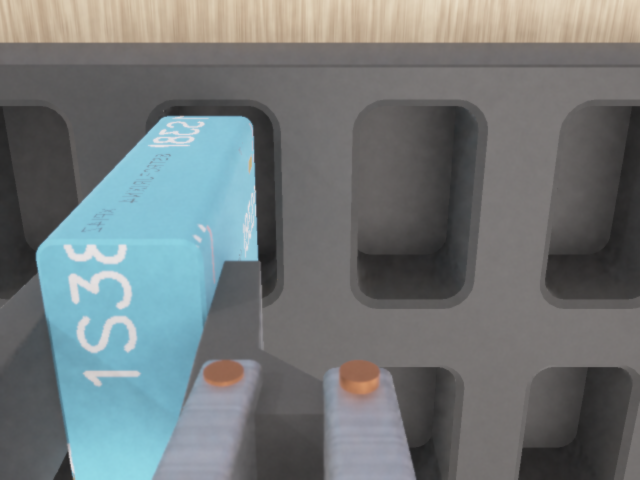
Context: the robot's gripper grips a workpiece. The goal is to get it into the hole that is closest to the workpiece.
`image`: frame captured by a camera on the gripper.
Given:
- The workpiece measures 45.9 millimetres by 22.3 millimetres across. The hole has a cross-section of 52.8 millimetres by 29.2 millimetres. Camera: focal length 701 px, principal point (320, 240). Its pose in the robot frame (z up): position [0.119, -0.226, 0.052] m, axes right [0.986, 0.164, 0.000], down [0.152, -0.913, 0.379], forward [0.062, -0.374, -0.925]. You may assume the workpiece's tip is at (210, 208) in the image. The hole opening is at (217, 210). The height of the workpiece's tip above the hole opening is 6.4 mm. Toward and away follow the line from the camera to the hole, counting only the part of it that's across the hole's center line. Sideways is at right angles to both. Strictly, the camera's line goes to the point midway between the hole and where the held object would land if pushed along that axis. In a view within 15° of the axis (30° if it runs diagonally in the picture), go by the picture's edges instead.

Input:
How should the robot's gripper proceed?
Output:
It's lined up and straight, so guide it straight in.
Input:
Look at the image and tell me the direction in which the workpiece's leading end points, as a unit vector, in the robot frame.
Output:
[0.00, 0.00, -1.00]
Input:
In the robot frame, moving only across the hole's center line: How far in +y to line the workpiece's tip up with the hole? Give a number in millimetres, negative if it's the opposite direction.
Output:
-2.6
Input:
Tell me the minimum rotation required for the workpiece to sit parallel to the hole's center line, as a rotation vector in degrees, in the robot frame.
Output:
[0, 0, 0]
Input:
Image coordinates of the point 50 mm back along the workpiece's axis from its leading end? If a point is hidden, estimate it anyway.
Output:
(170, 303)
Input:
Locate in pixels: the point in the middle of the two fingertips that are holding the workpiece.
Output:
(160, 324)
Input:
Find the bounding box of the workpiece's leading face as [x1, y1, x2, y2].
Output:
[159, 118, 256, 290]
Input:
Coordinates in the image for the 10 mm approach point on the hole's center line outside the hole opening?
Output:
(212, 224)
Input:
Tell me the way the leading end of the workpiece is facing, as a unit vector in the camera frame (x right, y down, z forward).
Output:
[0.00, -0.38, 0.93]
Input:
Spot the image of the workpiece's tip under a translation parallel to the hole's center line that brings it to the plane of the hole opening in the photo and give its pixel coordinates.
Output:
(214, 200)
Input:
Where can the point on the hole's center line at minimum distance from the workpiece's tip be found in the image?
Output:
(214, 219)
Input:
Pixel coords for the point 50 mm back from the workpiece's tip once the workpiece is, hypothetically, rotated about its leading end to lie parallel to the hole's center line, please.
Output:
(170, 303)
